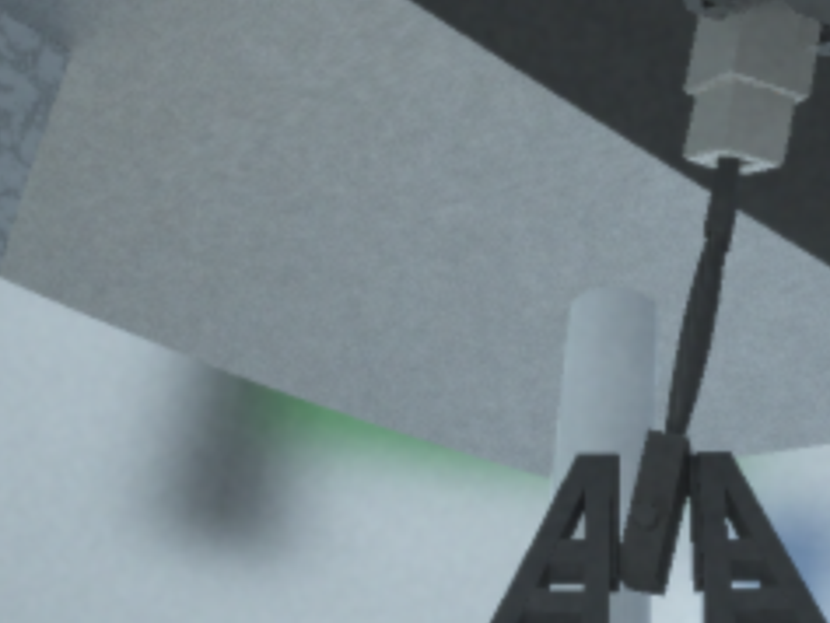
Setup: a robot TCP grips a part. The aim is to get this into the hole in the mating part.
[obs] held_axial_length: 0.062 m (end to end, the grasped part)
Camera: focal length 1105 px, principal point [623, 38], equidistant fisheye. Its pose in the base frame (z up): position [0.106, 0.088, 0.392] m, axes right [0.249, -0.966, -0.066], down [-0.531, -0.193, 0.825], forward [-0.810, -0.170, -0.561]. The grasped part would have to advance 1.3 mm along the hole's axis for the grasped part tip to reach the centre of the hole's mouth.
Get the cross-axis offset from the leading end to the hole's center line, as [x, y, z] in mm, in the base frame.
[-1.5, -0.4, -0.5]
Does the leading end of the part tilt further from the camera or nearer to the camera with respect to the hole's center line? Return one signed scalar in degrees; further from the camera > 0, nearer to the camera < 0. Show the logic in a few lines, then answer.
If it were straight, the part would be seen about 78° from end-on
It's seen about 57° from end-on
Its rear end leans 78 - 57 = 21° nearer to the camera, so its leading end points further from the camera
=> 21
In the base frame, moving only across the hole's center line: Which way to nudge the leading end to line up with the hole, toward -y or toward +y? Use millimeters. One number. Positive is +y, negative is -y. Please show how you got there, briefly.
Move to the right ≈ -0.1 mm, along [0.24, -0.96, 0.15]
Move further from the camera ≈ 1.7 mm, along [-0.92, -0.28, -0.27]
y: -0.1 × -0.96 + 1.7 × -0.28 = -0.4 mm
=> -0.4
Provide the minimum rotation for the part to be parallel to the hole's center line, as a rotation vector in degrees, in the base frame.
[5, -20, 3]
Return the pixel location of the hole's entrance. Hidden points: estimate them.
[731, 162]
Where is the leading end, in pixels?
[731, 169]
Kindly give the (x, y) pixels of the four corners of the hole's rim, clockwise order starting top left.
[708, 162], [731, 156], [755, 163], [732, 169]
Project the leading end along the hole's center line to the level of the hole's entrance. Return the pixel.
[732, 160]
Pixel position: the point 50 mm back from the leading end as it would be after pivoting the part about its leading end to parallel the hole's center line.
[661, 503]
